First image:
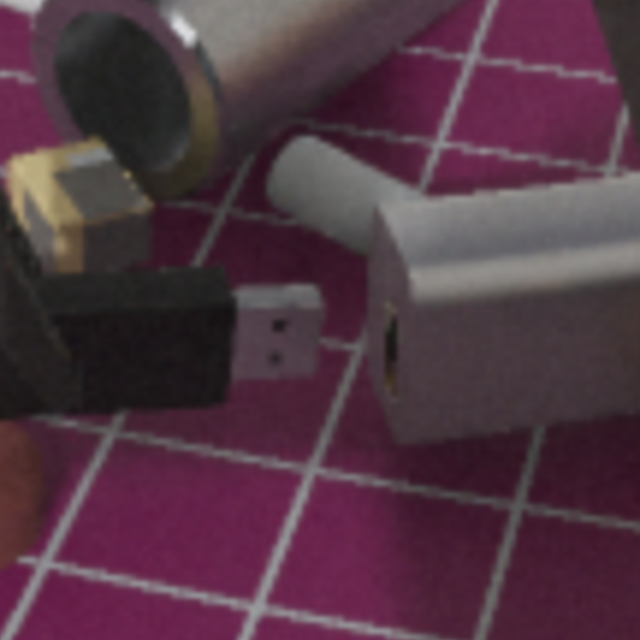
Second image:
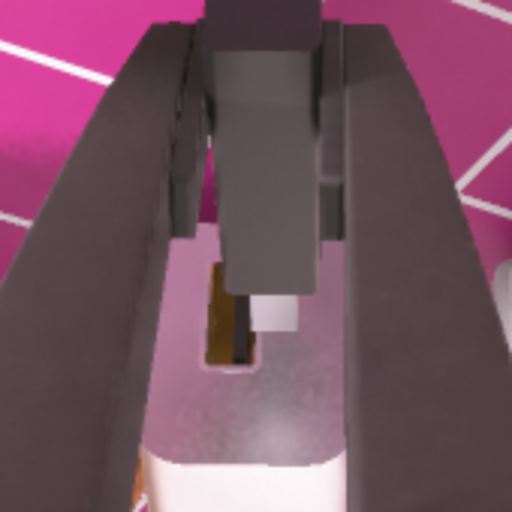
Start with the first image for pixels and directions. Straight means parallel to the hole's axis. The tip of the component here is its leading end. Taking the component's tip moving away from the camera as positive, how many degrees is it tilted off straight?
3°
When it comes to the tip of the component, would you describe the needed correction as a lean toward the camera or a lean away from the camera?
Toward
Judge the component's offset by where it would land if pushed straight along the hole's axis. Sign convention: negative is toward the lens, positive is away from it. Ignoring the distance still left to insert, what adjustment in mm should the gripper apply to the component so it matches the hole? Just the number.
-2.7
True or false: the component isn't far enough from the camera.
False
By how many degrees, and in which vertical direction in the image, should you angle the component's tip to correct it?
3° up
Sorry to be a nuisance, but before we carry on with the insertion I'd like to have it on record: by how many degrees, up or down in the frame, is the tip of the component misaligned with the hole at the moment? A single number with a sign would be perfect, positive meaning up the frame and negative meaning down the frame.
-3°
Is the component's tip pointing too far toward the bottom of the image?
Yes
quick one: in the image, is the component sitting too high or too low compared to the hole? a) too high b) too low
a
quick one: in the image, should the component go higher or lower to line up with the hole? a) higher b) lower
b
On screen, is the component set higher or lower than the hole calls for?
higher
